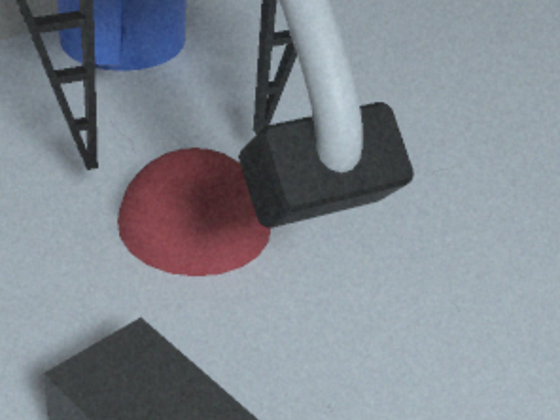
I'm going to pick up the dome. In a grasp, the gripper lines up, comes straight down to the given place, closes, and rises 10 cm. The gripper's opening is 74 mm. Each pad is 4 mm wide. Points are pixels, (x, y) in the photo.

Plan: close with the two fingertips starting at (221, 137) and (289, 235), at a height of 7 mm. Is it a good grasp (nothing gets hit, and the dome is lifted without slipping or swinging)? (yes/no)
no
